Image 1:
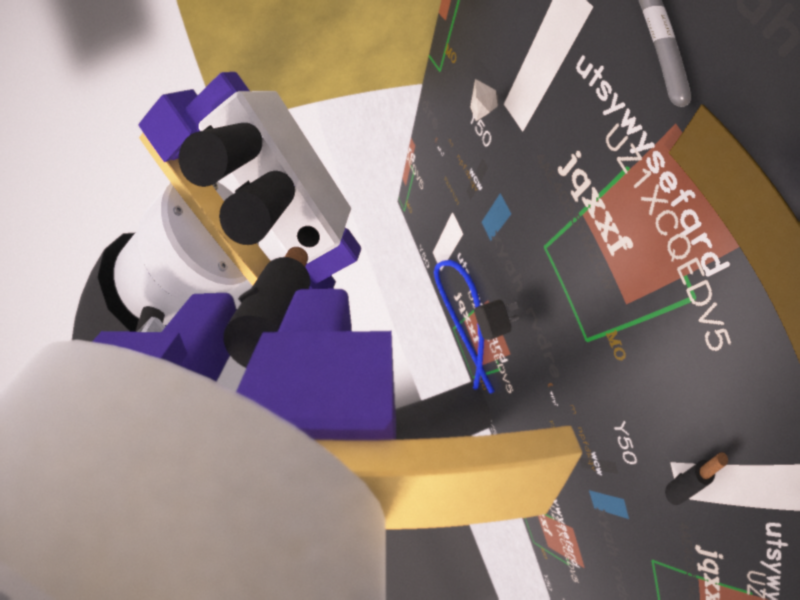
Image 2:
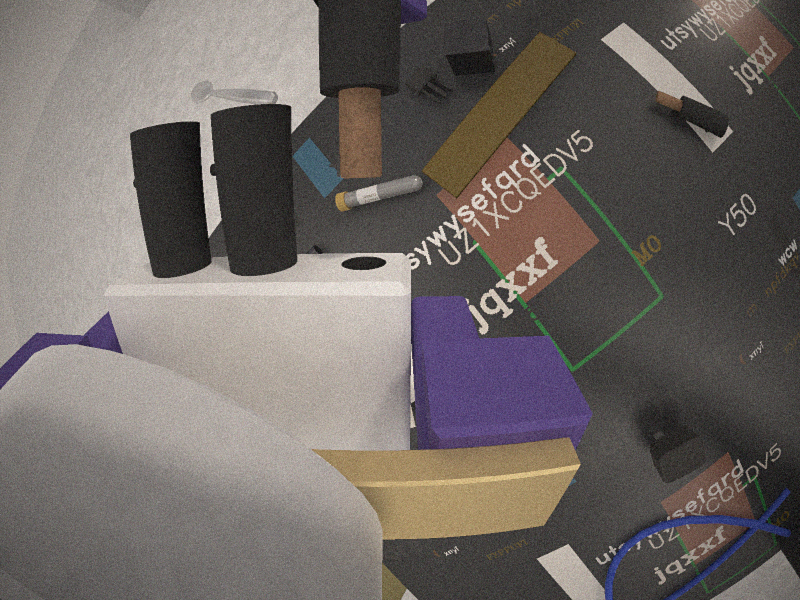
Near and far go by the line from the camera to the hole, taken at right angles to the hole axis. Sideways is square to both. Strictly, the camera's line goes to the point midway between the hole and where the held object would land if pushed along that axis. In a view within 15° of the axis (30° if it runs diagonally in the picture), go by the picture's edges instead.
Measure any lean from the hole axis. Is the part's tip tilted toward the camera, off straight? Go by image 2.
Yes.
